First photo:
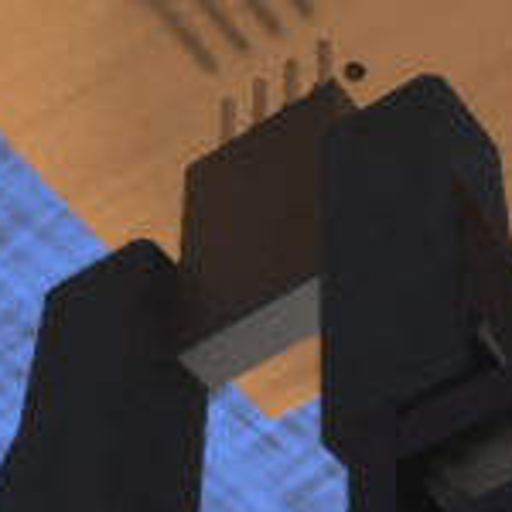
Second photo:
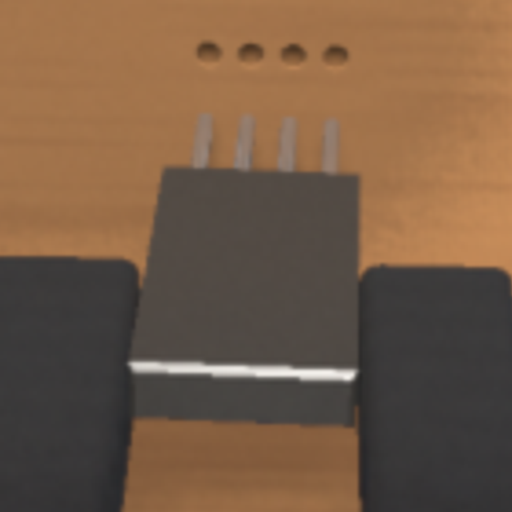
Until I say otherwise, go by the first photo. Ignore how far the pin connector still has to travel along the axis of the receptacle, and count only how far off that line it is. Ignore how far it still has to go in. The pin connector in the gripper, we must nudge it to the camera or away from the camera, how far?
Away from the camera, 3 mm.
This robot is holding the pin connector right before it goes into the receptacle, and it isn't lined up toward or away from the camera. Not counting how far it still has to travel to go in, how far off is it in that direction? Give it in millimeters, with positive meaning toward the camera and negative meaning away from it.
+3 mm
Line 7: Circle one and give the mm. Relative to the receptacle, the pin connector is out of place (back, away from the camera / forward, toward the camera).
Forward, toward the camera, 3 mm
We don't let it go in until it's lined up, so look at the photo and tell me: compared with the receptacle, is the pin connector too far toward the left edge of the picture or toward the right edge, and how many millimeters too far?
Toward the left edge, 2 mm
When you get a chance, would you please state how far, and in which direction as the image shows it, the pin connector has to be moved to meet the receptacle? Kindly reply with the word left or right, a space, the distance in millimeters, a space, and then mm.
right 2 mm
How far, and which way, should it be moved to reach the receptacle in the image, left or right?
2 mm right
